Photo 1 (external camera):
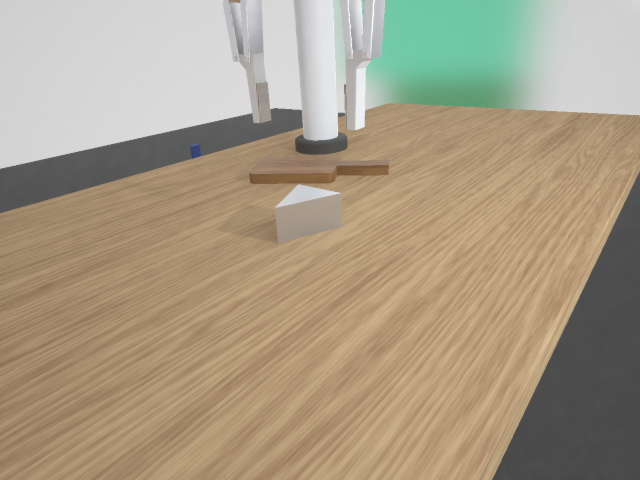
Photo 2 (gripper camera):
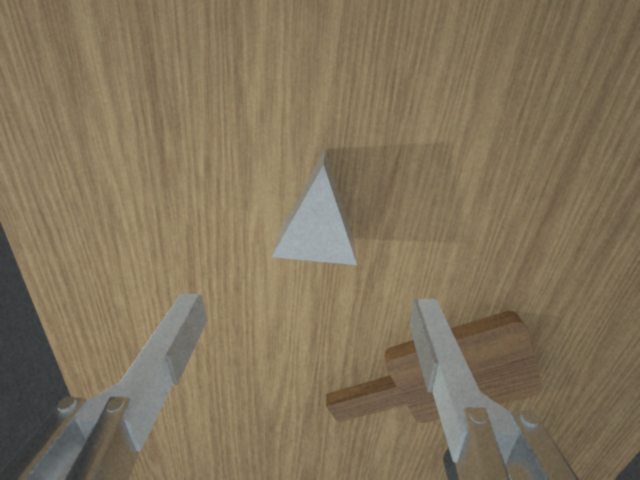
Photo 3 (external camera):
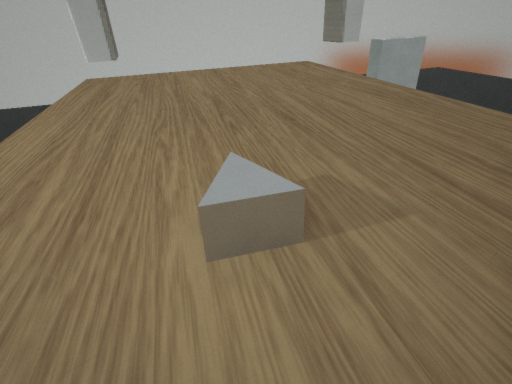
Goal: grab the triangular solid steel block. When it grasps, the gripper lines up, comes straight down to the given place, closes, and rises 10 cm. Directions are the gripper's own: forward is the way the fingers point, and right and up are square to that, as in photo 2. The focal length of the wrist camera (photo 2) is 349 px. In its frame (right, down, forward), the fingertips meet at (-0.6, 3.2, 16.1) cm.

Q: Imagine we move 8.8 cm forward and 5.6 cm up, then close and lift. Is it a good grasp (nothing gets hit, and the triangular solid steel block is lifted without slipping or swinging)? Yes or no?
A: No
